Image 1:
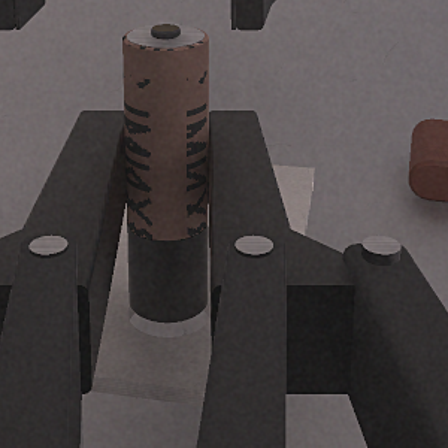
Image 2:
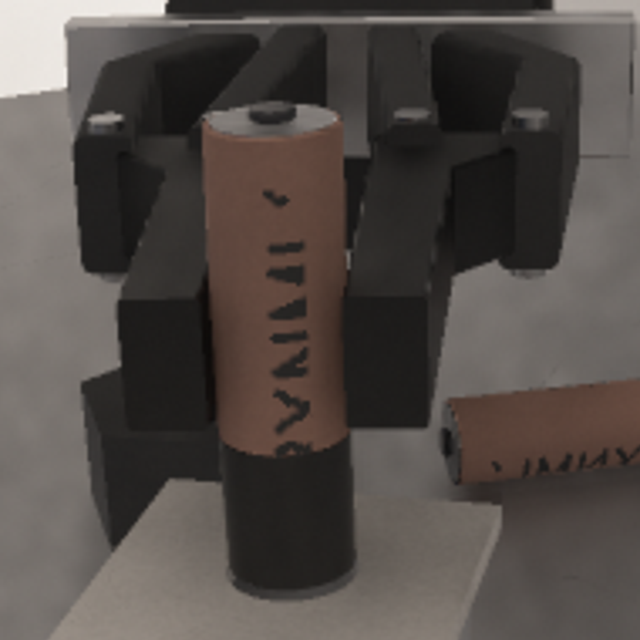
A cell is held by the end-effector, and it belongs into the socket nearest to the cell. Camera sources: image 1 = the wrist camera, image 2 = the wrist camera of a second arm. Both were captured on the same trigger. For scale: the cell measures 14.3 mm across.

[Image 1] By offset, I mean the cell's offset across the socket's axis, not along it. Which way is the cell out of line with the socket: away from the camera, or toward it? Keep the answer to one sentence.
It is out of line away from the camera.
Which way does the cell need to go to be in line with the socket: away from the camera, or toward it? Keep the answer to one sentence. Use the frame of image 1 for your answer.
It needs to go toward the camera.
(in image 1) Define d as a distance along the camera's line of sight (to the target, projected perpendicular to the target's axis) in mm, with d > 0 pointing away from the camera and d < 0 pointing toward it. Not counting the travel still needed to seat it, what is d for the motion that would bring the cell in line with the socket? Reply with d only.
-1
